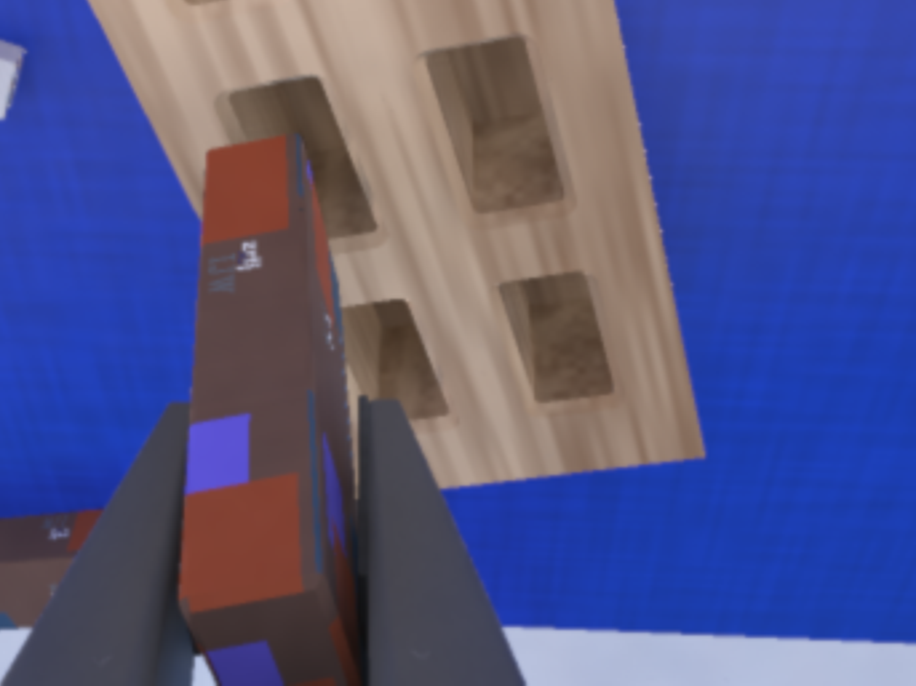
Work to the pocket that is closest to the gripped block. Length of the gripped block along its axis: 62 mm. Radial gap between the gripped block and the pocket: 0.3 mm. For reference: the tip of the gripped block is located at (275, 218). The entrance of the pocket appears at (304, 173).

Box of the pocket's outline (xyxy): [223, 82, 379, 253]
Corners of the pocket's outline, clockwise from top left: (223, 100), (317, 82), (379, 239), (292, 253)
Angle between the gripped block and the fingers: 6.3 degrees
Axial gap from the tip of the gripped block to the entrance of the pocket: 6.3 mm
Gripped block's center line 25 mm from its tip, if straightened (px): (246, 368)
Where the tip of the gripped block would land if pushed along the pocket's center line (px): (281, 186)
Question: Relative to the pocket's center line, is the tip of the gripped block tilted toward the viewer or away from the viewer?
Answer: Away
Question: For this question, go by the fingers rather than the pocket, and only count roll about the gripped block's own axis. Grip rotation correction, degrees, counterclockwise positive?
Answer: -9.2°
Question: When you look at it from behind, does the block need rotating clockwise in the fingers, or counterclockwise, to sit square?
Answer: clockwise
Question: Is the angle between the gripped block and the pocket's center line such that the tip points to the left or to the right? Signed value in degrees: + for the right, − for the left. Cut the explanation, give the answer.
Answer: -8.1
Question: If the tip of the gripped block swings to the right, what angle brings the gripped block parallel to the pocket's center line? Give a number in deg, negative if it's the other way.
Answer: 8.1
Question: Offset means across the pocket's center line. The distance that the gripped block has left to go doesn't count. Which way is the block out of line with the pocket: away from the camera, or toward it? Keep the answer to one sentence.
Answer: It is out of line away from the camera.
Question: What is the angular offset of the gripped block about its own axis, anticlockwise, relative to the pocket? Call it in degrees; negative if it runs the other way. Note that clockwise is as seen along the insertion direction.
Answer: -6.9
